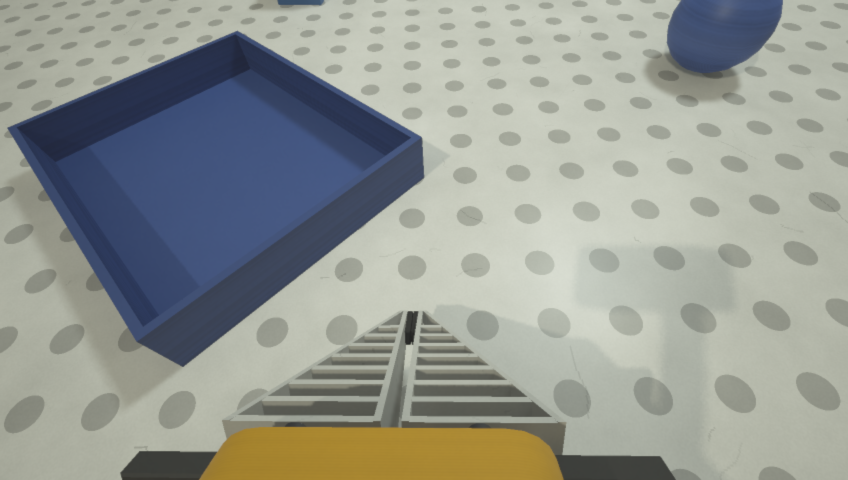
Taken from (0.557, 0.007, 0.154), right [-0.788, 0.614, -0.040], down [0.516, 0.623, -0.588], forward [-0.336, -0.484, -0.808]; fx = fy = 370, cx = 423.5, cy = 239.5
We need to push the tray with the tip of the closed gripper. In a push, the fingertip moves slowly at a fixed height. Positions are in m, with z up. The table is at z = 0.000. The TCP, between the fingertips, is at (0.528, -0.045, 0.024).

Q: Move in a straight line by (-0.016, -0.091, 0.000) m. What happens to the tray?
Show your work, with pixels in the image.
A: The push goes from (413, 317) to (331, 170).
In the image, it goes mostly up.
The center of mass is at (223, 161). Projected to the push's height, it's at (209, 140).
The push's line passes right of the center of mass.
Pushing up, right of the center of mass, turns it counterclockwise.
Answer: It slides, and turns counterclockwise by about 5° (seen from above).
